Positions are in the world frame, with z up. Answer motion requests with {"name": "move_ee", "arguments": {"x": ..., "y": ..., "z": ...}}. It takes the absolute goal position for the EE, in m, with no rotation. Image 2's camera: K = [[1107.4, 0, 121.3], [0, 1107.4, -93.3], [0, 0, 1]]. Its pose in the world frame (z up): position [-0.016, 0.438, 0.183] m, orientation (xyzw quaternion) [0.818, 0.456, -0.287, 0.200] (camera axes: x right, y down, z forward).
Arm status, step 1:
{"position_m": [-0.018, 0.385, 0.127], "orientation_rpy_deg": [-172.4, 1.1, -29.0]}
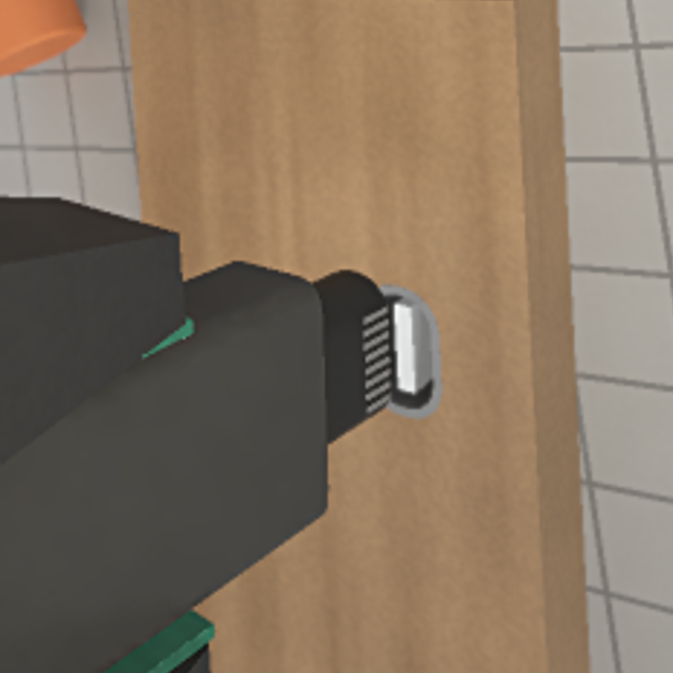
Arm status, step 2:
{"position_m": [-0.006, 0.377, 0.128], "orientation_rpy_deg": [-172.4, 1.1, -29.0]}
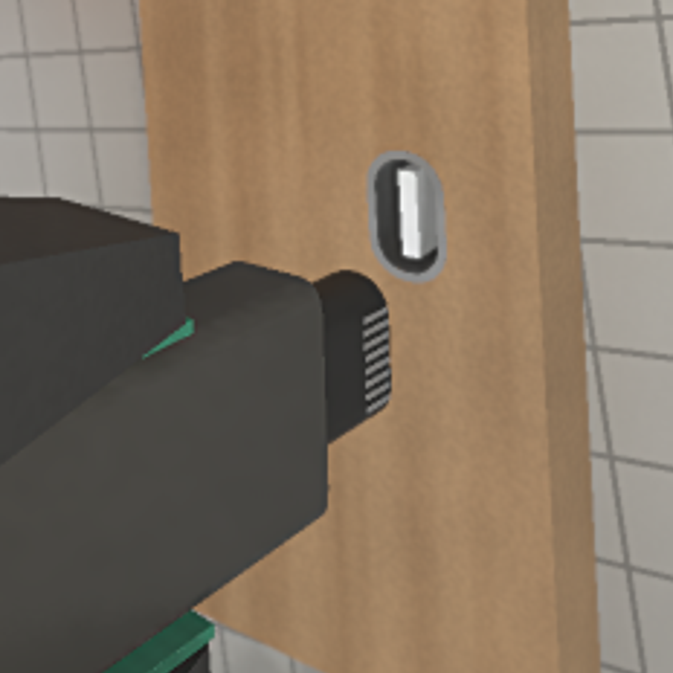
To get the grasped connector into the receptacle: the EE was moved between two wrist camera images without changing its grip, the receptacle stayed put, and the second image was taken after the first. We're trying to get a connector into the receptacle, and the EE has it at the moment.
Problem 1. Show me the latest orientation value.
[-172.4, 1.1, -29.0]
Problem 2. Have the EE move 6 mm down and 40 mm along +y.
{"name": "move_ee", "arguments": {"x": -0.006, "y": 0.417, "z": 0.122}}
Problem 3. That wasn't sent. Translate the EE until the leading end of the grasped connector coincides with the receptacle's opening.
{"name": "move_ee", "arguments": {"x": -0.012, "y": 0.369, "z": 0.100}}
